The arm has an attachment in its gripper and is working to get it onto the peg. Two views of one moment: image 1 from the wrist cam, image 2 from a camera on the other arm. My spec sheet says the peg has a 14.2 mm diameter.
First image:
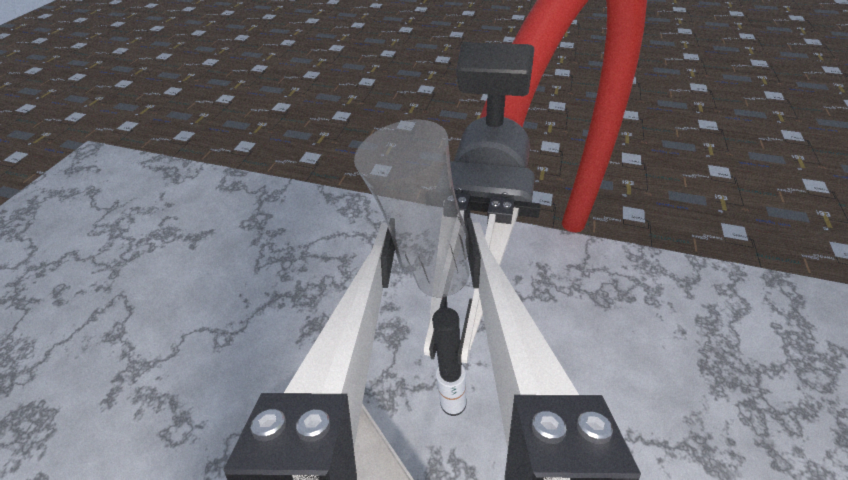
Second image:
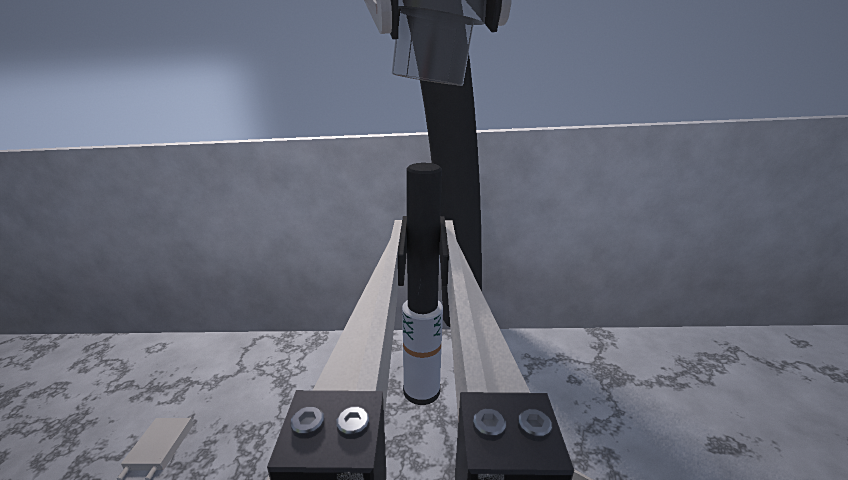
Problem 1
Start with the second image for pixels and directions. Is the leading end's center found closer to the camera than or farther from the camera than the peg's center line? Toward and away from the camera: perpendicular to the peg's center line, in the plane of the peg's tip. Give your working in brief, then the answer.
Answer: The second image: leading end at (427, 79), peg at (424, 166)
The first image: leading end at (442, 274), peg at (445, 318)
Let g be the gap along the axis, d the offset away from the second image's camera, and s the offset to the right in the second image
s ≈ 0.8 mm
In the second image it looks 30.4 mm out along the axis: 0.96 g + 0.27 d = 30.4
In the first image it looks 20.0 mm out along the axis: 0.51 g - 0.82 d + 0.25 s = 20.0
Solving: g = 32.7 mm, d = -3.8 mm
Answer: Closer
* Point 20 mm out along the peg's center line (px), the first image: (443, 296)
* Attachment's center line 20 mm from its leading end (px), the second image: (436, 16)
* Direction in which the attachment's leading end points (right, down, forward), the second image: [-0.15, 0.91, 0.40]
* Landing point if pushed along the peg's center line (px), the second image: (426, 169)
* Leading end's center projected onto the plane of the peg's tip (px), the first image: (445, 311)

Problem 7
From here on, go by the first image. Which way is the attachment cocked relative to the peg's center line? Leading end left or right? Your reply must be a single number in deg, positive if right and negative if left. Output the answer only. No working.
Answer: 8

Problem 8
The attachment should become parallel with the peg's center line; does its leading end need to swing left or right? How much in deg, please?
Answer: Left, 8°
